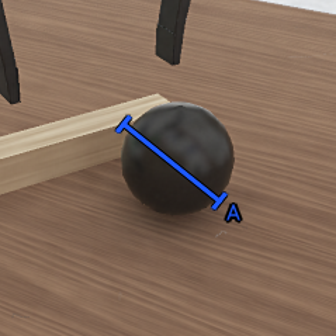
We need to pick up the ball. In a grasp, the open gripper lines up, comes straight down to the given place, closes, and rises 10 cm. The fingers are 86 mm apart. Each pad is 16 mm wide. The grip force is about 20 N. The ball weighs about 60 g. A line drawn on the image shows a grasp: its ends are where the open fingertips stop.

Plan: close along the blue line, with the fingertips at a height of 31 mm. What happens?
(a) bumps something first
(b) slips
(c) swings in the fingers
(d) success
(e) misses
d
